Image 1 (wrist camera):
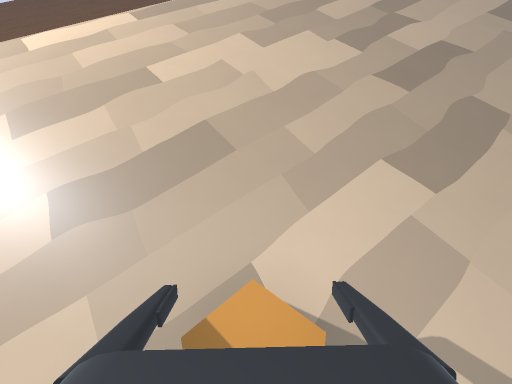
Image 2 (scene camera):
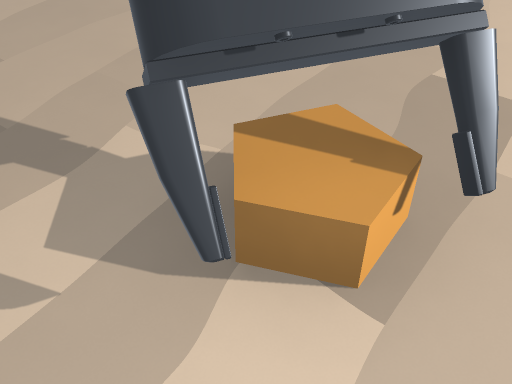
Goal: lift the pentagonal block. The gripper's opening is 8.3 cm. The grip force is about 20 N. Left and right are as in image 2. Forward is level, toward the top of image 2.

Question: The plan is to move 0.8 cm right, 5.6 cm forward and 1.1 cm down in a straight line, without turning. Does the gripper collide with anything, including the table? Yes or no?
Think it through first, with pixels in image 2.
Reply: Path of the gripper's tip: (357, 224) to (354, 147)
Height above the table: 2.6 cm to 1.5 cm
After 1.8 cm, a finger hits the pentagonal block at (234, 199).
Answer: Yes
